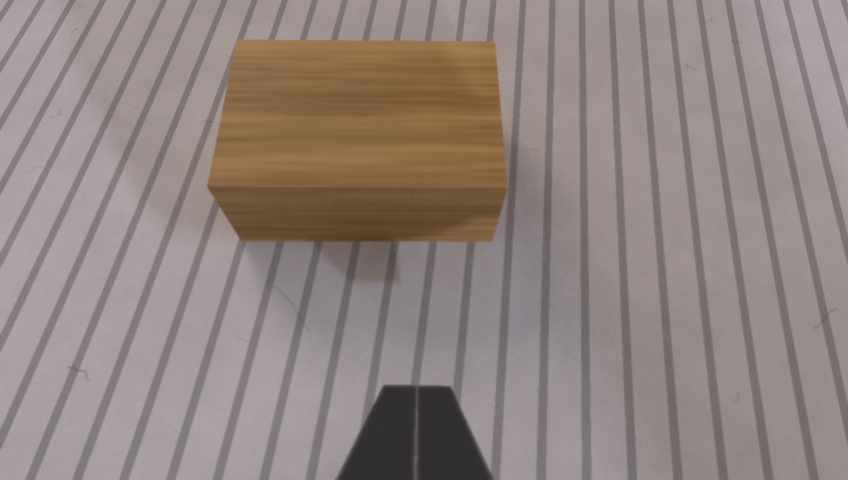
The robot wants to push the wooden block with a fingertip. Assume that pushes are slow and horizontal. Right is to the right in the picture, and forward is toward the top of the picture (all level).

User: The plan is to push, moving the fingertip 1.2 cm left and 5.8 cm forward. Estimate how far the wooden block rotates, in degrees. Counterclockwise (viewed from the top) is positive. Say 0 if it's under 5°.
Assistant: 0

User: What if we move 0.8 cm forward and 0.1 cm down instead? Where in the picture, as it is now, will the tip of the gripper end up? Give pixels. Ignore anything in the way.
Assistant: (417, 360)

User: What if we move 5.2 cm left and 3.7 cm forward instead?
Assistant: (182, 233)

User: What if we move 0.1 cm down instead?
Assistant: (416, 403)

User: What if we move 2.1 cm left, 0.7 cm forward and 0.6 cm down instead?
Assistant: (318, 372)

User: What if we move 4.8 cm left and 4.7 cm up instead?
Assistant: (10, 326)

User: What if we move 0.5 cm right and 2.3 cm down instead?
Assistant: (439, 420)

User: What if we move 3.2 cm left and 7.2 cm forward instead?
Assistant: (291, 110)
